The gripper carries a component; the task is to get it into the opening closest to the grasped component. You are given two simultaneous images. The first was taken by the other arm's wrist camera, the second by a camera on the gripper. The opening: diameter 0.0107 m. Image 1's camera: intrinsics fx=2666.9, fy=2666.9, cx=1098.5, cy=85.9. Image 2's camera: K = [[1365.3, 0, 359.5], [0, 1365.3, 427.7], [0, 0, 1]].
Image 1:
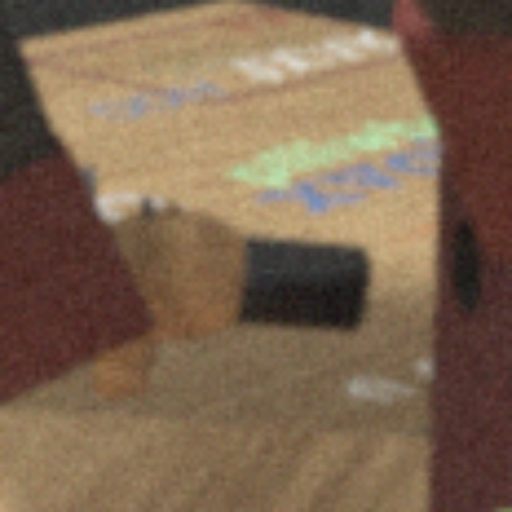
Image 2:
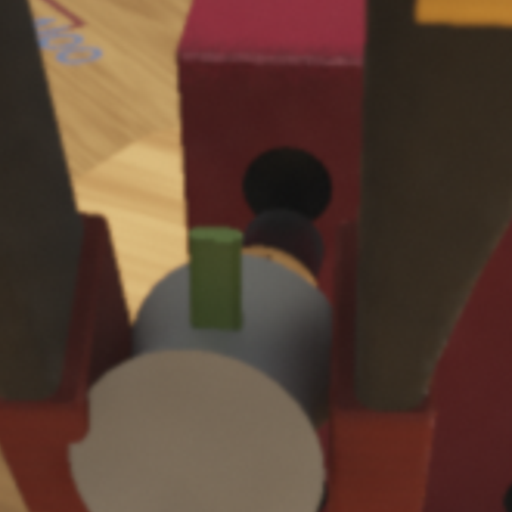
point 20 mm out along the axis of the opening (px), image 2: (277, 275)
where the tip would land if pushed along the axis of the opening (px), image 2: (288, 199)
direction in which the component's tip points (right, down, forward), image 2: [0.10, -0.48, 0.87]
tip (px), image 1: (360, 289)
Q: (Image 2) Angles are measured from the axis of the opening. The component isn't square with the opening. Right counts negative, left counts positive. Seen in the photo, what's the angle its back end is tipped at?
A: 5.8°
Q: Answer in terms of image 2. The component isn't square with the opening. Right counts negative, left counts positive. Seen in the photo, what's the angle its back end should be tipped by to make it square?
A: -5.8°
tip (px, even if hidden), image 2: (283, 247)
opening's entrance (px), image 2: (287, 188)
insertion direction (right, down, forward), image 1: [0.87, -0.04, 0.50]
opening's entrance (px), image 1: (466, 267)
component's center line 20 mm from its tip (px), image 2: (253, 321)
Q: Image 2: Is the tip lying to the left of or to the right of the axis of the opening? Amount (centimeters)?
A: right, 0.03 cm
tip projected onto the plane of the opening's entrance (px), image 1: (466, 281)
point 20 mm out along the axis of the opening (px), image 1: (279, 281)
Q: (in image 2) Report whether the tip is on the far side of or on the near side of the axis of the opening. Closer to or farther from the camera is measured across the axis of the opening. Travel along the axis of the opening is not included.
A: far side
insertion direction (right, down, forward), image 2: [0.01, -0.60, 0.80]
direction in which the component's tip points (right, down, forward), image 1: [0.88, 0.12, 0.45]
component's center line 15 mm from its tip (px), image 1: (214, 277)
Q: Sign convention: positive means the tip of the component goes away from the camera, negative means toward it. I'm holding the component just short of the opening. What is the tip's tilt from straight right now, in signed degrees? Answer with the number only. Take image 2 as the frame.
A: 7.6
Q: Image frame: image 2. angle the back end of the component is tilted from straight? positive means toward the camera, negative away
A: +7.6°
